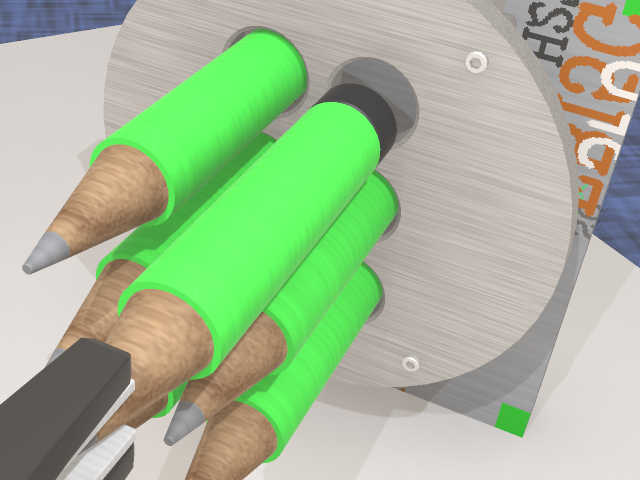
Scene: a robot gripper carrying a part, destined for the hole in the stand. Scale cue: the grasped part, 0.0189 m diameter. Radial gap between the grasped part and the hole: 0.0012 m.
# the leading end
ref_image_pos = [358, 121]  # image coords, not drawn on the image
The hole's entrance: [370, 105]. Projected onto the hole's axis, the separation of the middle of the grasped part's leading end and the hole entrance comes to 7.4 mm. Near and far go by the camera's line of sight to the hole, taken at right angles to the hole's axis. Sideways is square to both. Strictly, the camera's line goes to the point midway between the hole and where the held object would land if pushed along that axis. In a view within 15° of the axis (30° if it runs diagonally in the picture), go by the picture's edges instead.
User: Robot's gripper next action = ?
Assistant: It's lined up and straight, so push it straight in.
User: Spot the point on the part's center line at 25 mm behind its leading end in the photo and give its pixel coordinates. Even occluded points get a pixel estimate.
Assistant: [310, 174]
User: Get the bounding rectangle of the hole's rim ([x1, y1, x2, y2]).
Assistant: [327, 61, 415, 147]
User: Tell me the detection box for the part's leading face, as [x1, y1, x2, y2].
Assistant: [323, 86, 394, 156]
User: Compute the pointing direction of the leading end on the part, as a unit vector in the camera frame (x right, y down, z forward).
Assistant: [0.41, -0.52, 0.75]
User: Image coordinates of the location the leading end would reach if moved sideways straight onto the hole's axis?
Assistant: [358, 119]
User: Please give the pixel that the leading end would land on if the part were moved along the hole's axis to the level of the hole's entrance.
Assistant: [370, 108]
